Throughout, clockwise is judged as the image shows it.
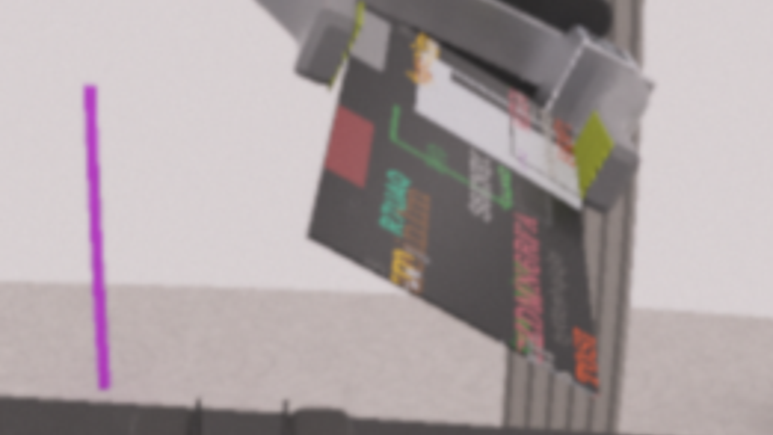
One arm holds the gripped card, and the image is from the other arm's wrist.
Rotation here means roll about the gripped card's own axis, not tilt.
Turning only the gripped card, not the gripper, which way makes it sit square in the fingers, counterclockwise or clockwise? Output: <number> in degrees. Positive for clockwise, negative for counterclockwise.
-7
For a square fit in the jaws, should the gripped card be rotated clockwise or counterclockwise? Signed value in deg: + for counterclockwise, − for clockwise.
+7
